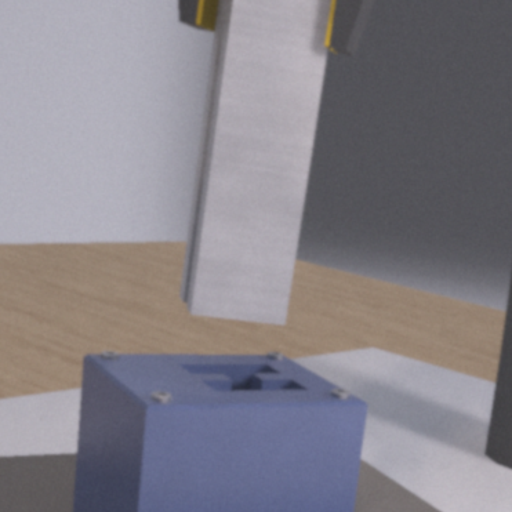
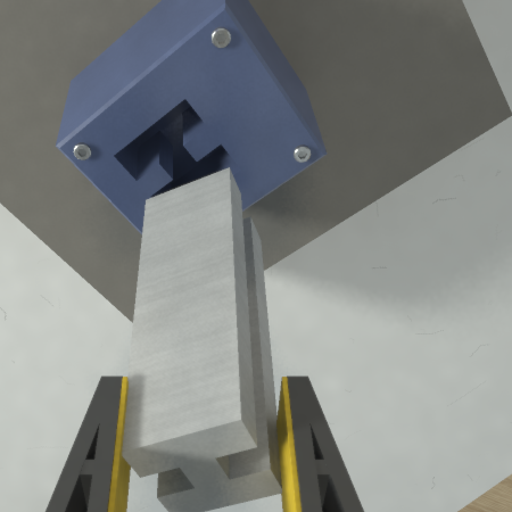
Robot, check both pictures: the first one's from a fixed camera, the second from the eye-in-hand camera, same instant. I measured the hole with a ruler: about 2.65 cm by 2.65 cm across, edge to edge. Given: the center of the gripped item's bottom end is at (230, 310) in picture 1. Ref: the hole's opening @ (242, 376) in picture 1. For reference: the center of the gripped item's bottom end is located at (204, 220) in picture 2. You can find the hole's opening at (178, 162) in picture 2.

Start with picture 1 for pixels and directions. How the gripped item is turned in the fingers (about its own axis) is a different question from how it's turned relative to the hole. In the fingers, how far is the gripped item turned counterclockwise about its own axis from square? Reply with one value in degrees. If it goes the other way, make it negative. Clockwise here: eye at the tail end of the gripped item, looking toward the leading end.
+23
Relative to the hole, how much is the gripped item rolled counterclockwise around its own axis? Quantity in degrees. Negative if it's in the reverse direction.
-14
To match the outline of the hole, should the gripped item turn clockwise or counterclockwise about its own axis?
Counterclockwise
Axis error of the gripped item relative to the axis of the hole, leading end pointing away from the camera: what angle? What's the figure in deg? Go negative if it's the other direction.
-1
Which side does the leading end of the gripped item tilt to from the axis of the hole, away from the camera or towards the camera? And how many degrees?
Towards, 1 degree
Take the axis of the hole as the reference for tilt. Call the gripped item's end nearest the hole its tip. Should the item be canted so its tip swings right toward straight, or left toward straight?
Right
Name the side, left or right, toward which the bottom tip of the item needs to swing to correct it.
right
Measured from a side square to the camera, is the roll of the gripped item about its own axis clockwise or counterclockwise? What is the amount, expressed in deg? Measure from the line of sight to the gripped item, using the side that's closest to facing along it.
Counterclockwise, 11 degrees
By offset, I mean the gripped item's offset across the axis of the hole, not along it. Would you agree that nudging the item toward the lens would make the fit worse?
No
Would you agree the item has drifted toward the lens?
No
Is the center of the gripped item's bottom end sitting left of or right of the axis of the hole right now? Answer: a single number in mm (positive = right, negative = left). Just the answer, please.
-5.0
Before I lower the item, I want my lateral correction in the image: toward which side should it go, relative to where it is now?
The right.
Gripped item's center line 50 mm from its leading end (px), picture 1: (257, 125)
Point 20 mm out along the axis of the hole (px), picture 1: (250, 303)
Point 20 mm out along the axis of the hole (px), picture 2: (178, 198)
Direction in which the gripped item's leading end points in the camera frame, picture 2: [0.00, -0.74, 0.67]
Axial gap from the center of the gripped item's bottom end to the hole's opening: 15.5 mm
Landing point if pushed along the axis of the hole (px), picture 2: (202, 192)
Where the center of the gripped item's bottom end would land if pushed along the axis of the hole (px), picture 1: (225, 365)
